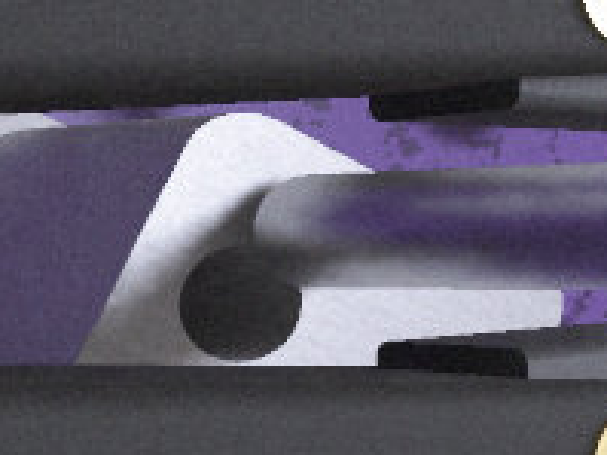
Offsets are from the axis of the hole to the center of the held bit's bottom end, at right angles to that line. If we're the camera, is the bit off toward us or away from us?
away from us
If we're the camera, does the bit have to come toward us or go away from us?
toward us
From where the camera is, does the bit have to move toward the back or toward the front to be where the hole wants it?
front
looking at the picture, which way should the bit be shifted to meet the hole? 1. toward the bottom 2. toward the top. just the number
1
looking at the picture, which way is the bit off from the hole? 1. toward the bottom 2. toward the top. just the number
2
